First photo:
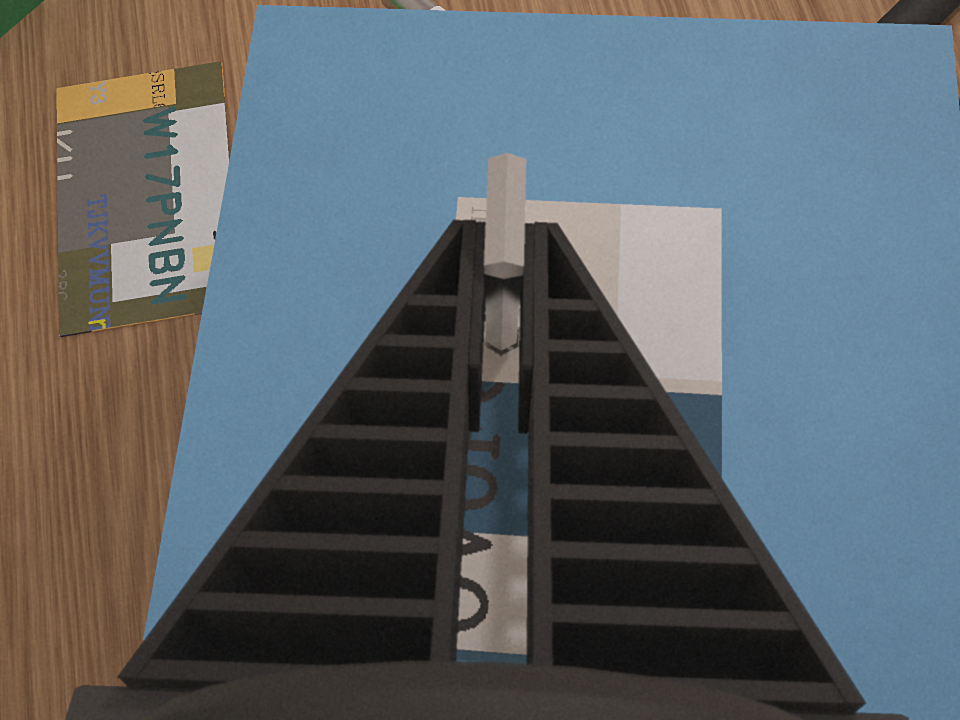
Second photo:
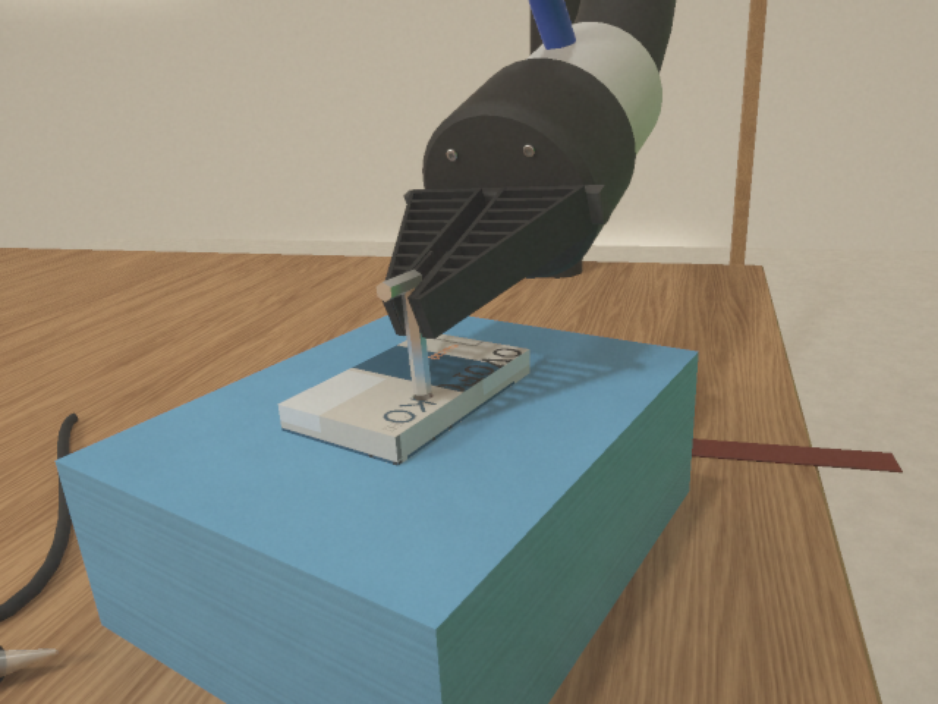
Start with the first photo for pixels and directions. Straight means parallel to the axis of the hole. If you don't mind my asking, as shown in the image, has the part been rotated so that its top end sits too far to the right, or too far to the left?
Its top end sits 3° too far to the right.
